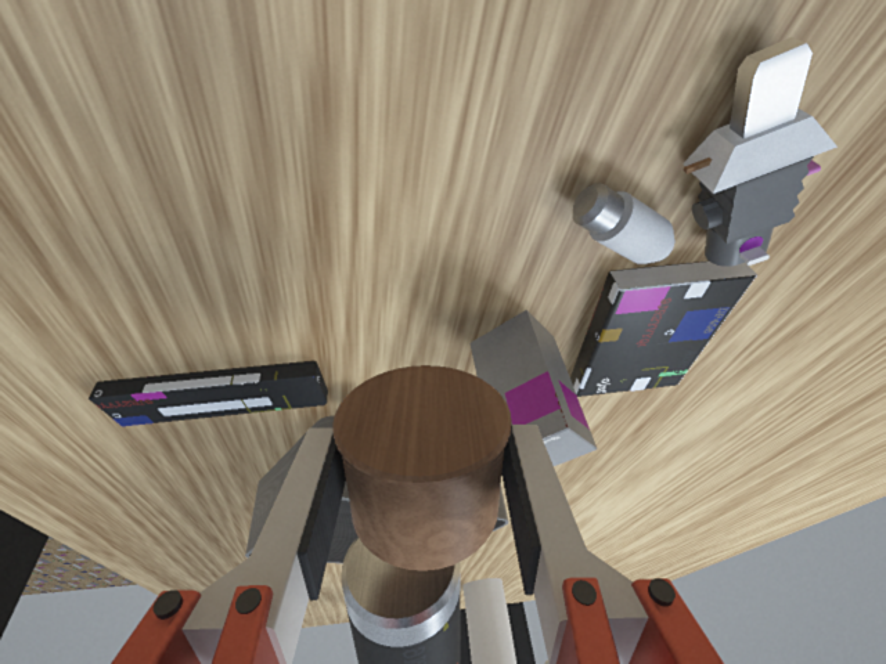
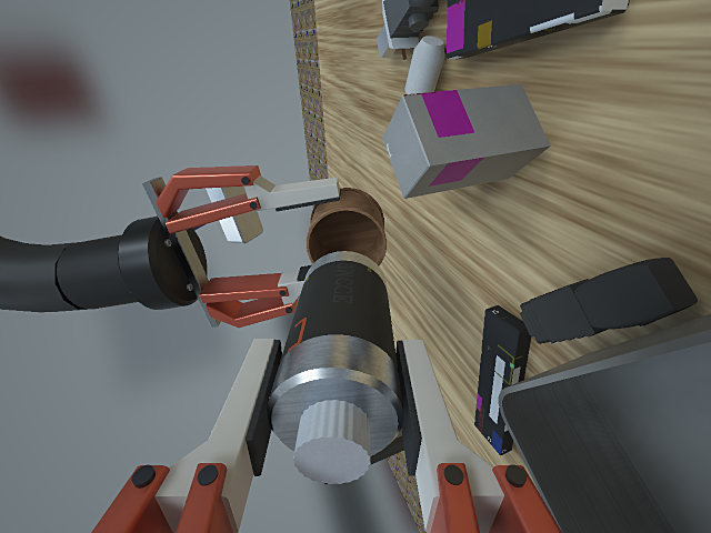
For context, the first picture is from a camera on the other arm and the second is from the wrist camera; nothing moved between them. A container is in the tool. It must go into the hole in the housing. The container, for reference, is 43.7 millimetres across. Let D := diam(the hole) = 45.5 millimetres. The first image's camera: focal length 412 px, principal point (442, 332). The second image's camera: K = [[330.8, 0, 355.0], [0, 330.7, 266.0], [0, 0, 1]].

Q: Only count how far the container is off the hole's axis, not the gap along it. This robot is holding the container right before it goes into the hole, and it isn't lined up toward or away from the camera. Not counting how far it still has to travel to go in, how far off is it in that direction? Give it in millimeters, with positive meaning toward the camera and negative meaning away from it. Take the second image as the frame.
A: -10 mm
